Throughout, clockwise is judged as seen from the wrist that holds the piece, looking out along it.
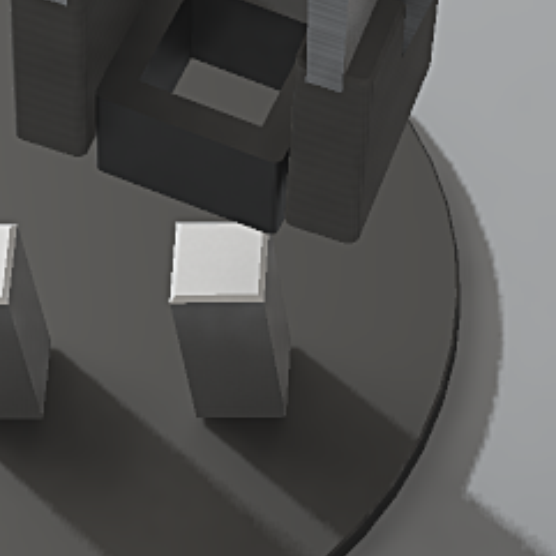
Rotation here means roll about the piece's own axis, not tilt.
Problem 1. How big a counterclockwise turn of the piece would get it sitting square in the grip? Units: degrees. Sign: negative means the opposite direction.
+3
